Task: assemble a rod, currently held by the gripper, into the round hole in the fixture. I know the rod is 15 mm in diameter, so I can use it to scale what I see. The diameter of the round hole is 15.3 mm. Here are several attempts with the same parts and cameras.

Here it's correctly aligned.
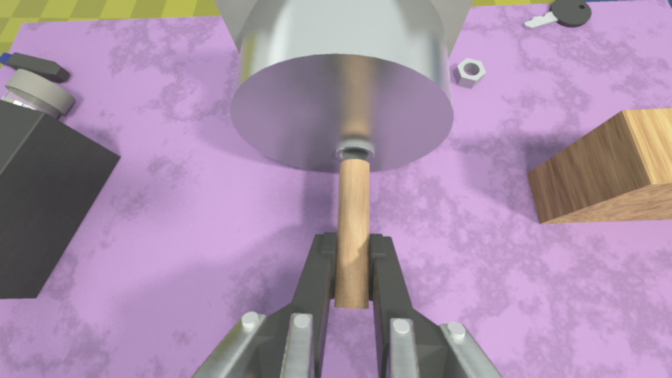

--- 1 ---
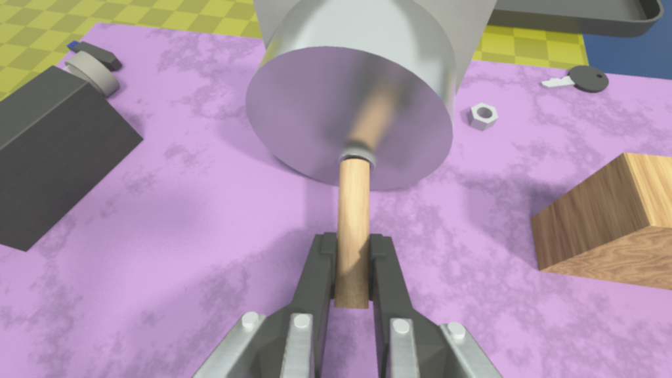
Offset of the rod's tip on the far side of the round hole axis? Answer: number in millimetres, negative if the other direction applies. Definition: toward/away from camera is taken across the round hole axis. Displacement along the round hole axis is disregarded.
-5
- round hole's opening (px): (356, 165)
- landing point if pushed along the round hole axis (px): (355, 160)
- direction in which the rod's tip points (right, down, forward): [0.04, -0.94, 0.33]

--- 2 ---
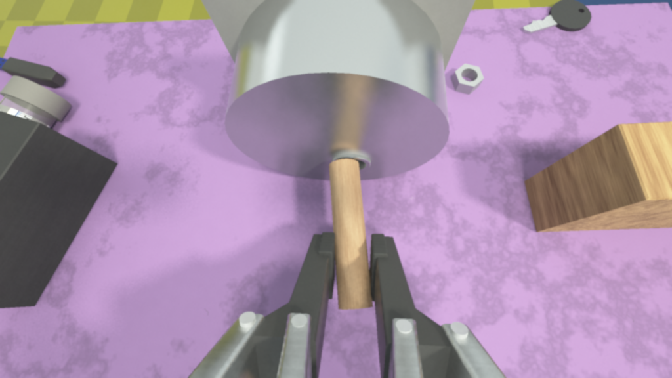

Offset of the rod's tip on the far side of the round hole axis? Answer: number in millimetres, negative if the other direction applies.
-2
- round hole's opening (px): (351, 165)
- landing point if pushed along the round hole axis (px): (343, 163)
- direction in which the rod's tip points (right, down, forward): [-0.07, -0.95, 0.31]

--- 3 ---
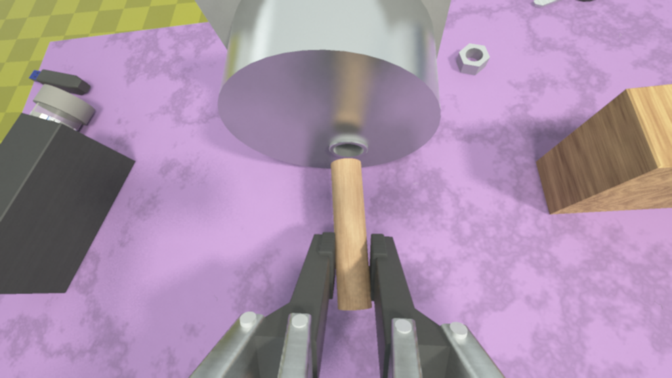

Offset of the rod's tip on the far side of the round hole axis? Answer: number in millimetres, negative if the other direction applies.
-2
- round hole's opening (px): (348, 150)
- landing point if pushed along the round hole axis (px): (346, 149)
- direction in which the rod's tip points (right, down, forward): [-0.05, -0.96, 0.27]

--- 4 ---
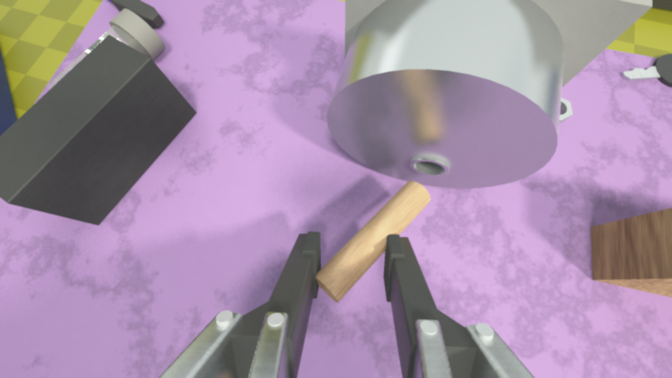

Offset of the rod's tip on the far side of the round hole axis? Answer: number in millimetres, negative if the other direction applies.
3
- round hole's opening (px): (429, 168)
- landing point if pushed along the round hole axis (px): (422, 169)
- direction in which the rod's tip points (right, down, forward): [0.69, -0.62, 0.37]

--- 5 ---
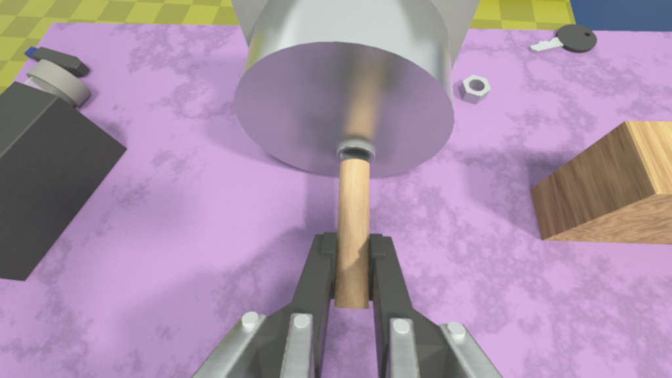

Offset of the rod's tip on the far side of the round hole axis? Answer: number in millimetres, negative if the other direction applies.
0
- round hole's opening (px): (355, 156)
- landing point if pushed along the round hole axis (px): (355, 156)
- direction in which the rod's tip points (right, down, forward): [0.04, -0.94, 0.33]

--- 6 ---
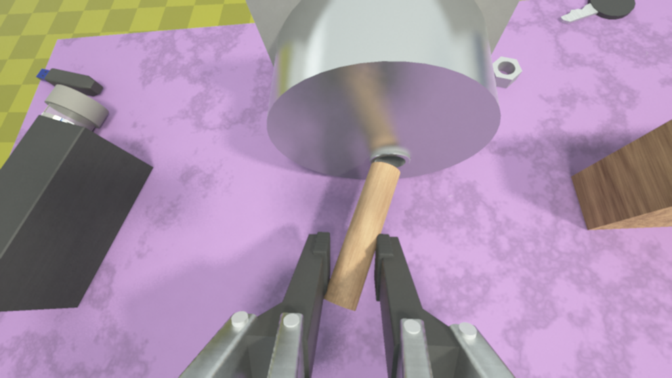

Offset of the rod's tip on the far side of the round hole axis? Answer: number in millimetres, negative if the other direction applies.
1
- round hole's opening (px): (389, 162)
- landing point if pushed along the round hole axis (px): (385, 163)
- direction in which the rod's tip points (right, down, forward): [0.35, -0.90, 0.28]
